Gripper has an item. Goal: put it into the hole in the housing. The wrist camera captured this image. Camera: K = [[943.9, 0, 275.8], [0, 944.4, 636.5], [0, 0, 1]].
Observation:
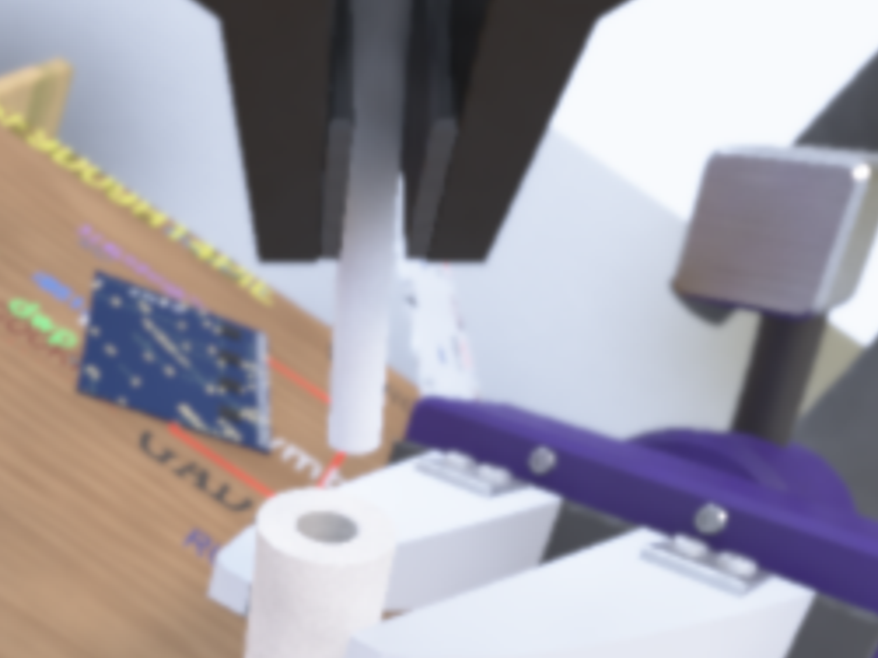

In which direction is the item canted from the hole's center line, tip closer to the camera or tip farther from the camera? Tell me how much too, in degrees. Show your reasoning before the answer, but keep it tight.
If it were straight, the item would be seen about 64° from end-on
It's seen about 63° from end-on
Its rear end leans 64 - 63 = 1° closer to the camera, so its tip points farther from the camera
Final answer: 1° farther
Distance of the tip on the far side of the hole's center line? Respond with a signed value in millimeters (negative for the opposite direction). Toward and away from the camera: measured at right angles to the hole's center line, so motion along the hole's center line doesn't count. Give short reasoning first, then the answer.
Tip at [353, 441], hole at [327, 524]
Gap along the axis ≈ 9.6 mm
Pushed straight in, it lands at [342, 514]
Its miss has a component of 12.3 px farther from the camera
Scale that way ≈ 4.43 px/mm
Offset = 12.3 / 4.43 = 2.8 mm
Final answer: 2.8
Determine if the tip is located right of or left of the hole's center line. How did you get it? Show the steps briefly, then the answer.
Tip at [353, 441], hole at [327, 524]
Gap along the axis ≈ 9.6 mm
Pushed straight in, it lands at [342, 514]
Its miss has a component of 14.2 px right
Scale that way ≈ 8.51 px/mm
Offset = 14.2 / 8.51 = 1.7 mm
Final answer: Right
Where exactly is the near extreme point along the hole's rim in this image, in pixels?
[324, 541]
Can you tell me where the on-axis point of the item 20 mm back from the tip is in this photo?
[364, 257]
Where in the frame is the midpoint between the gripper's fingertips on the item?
[369, 156]
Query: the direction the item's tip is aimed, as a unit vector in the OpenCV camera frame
[0.00, 0.78, 0.63]
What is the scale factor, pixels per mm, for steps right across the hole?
8.6
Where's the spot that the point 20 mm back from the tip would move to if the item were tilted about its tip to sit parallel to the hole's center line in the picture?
[381, 258]
